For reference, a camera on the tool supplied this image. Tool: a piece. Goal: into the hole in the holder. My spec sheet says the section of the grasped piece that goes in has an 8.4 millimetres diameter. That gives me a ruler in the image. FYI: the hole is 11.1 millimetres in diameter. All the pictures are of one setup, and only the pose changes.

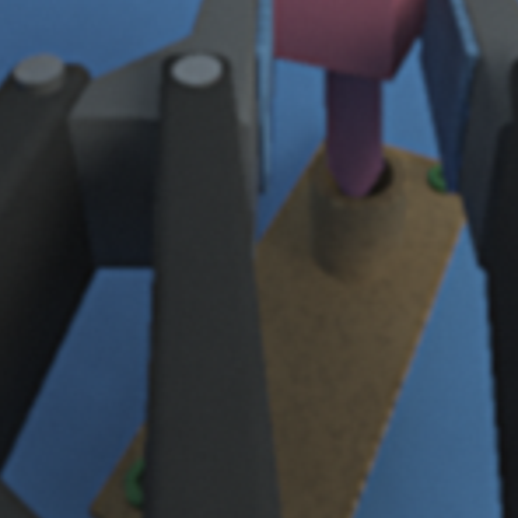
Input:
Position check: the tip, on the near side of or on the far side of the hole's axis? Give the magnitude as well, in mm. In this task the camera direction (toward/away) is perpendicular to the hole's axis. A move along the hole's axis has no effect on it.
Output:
4 mm to the near side
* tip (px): (355, 188)
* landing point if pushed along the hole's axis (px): (355, 189)

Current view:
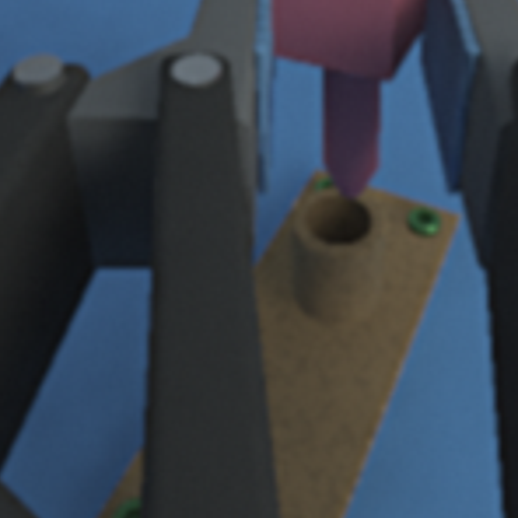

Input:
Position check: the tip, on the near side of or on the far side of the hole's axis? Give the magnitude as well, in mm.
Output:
4 mm to the near side
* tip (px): (351, 188)
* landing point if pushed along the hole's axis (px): (348, 239)

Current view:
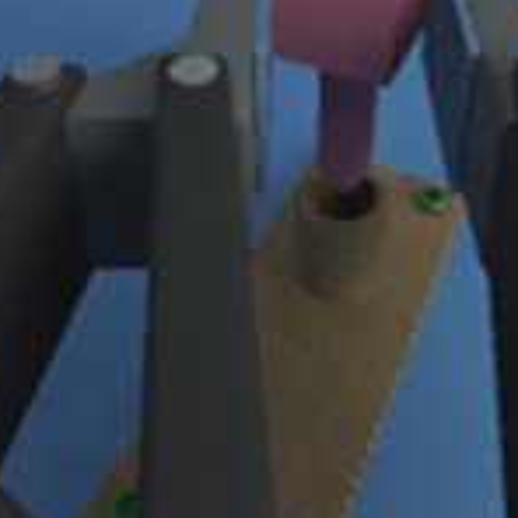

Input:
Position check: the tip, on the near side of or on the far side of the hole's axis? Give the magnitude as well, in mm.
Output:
0 mm
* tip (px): (343, 182)
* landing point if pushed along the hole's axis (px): (343, 194)

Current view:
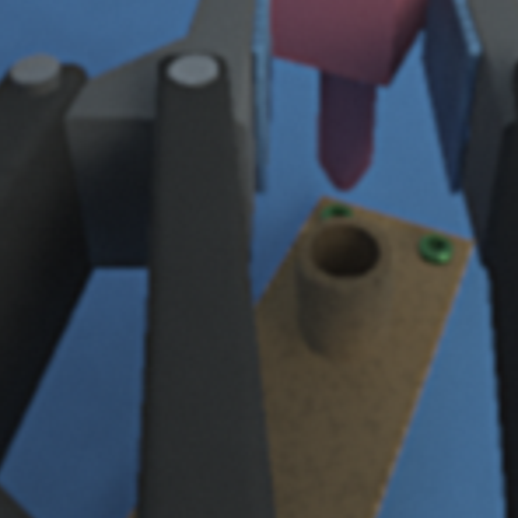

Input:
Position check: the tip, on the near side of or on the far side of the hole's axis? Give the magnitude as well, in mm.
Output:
5 mm to the far side
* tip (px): (343, 182)
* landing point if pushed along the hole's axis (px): (343, 227)

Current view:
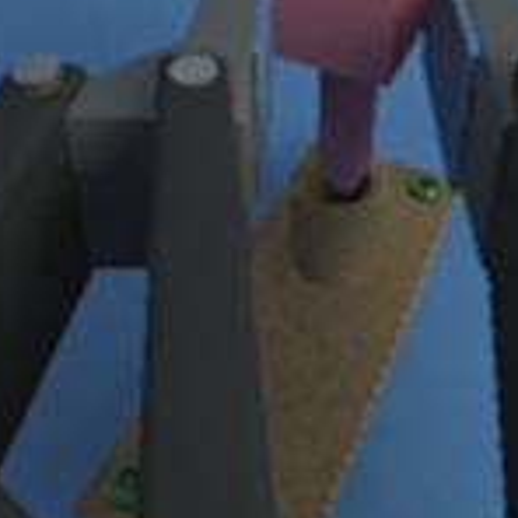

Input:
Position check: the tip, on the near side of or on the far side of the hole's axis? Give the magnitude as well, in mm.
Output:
4 mm to the near side
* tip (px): (343, 182)
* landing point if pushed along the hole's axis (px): (343, 198)

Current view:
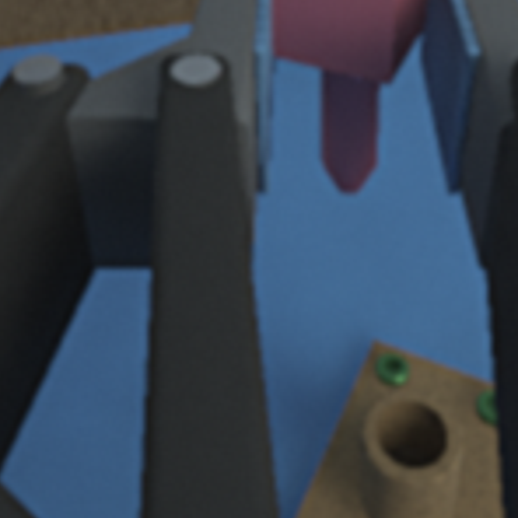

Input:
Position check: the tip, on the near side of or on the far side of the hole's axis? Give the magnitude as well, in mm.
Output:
17 mm to the far side
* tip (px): (348, 185)
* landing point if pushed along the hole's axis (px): (346, 330)

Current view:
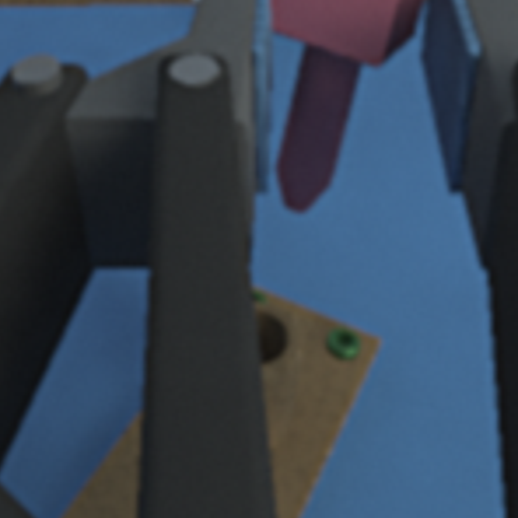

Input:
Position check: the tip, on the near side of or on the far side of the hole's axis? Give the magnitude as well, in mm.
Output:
0 mm
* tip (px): (296, 205)
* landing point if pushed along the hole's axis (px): (279, 337)

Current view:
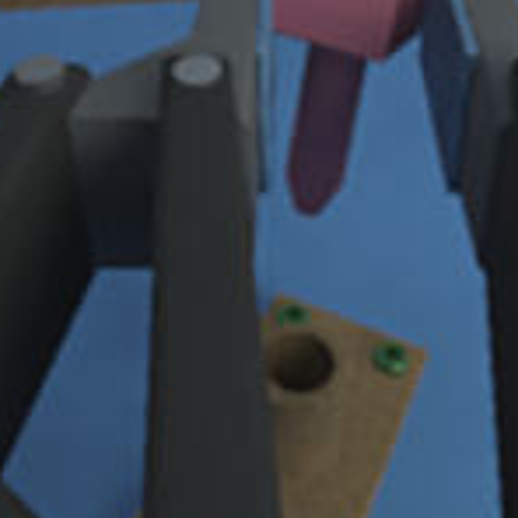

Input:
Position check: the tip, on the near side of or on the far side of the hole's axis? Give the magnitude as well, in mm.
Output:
5 mm to the far side
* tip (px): (307, 209)
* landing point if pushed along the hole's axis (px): (298, 335)
